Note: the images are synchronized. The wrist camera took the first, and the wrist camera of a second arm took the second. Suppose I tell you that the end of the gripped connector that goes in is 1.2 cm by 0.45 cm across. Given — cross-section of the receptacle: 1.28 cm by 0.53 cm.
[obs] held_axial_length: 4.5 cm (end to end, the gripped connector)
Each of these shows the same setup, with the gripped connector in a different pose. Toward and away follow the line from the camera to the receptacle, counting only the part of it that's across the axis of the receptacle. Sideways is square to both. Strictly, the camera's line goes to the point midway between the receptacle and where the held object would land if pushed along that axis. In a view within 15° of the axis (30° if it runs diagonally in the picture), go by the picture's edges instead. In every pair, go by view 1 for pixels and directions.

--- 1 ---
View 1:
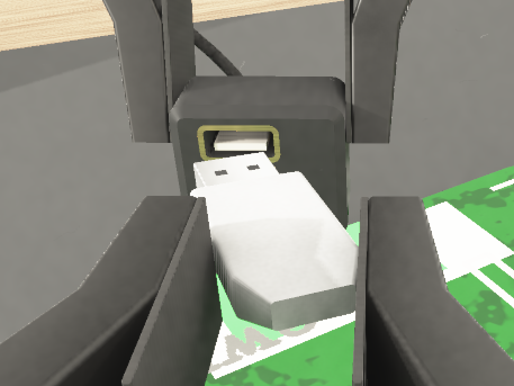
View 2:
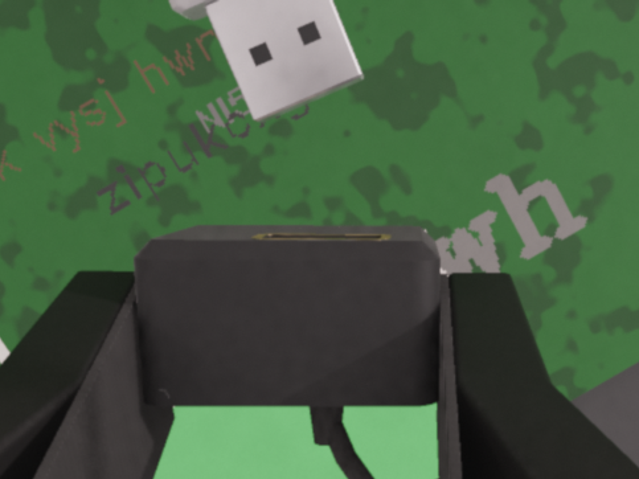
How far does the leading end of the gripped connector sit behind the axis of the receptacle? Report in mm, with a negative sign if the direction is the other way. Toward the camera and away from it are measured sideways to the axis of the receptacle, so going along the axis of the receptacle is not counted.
-1.8
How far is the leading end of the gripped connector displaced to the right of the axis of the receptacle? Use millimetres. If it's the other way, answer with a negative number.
0.1
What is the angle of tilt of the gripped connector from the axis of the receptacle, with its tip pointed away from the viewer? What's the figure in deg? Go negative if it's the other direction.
10
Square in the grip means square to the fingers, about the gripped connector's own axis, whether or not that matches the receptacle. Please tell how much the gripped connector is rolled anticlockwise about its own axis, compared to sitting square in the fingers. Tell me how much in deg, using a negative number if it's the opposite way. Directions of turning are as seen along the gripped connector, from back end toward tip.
0
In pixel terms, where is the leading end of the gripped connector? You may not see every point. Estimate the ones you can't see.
(230, 169)
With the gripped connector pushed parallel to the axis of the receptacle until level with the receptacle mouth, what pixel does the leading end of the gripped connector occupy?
(242, 135)

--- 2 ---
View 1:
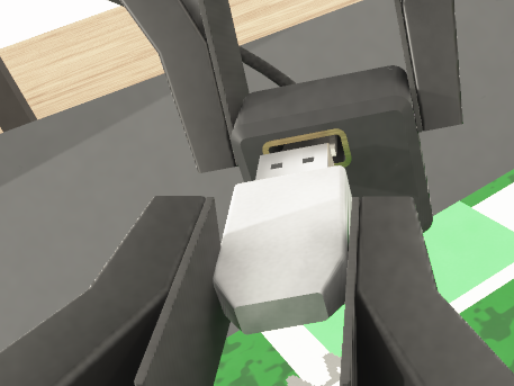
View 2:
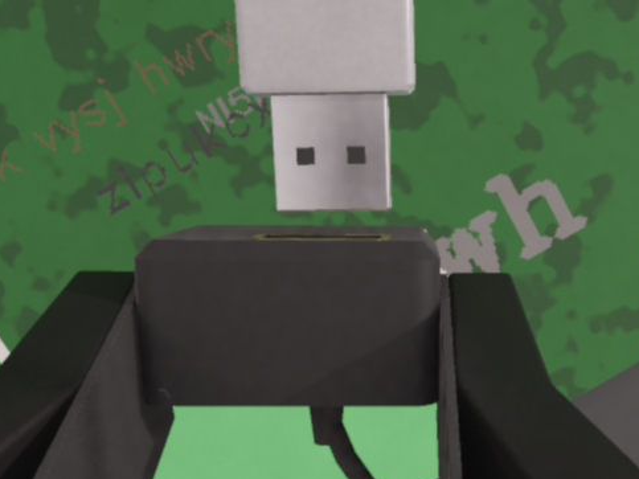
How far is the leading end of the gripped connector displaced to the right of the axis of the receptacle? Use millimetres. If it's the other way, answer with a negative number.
-1.5
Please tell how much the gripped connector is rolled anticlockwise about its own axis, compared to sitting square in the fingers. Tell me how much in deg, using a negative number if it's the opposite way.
10
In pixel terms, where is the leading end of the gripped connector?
(297, 160)
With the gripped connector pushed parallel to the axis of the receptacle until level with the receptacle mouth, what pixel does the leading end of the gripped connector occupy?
(298, 153)

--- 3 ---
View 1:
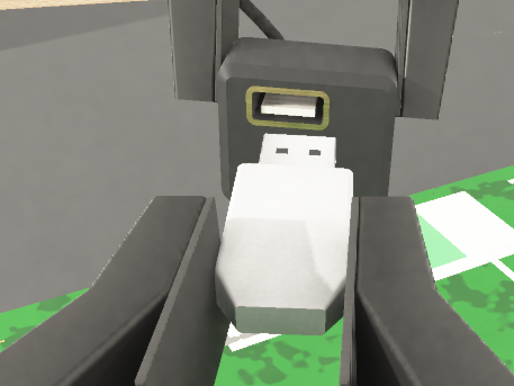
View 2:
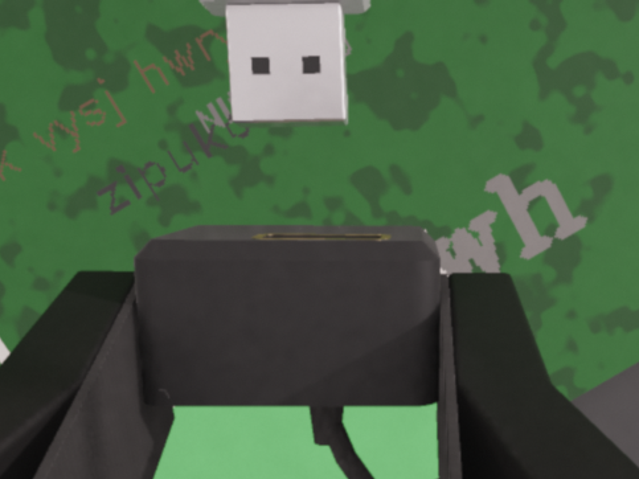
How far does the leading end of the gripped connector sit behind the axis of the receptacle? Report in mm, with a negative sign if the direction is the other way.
1.2
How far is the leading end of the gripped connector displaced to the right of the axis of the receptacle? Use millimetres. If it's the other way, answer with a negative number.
3.6
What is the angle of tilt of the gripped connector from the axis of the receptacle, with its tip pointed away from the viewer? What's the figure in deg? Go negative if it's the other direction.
-5
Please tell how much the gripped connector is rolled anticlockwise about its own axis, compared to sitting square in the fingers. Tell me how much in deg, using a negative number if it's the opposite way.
-4
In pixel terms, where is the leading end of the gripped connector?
(300, 146)
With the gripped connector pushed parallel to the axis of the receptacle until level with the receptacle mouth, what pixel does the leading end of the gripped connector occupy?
(305, 119)
